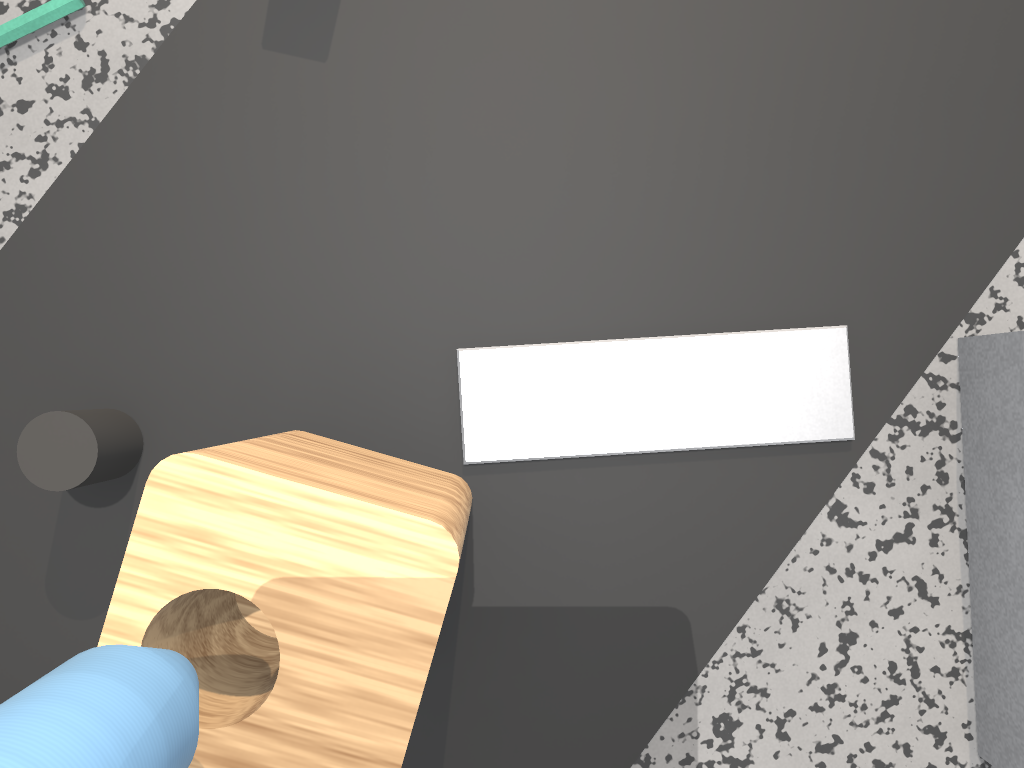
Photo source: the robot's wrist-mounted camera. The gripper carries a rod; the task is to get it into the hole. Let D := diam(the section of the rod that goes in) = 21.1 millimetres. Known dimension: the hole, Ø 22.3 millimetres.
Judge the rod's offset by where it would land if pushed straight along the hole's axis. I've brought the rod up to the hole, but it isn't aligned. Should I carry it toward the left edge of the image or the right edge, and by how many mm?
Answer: The right edge, 2.6 mm
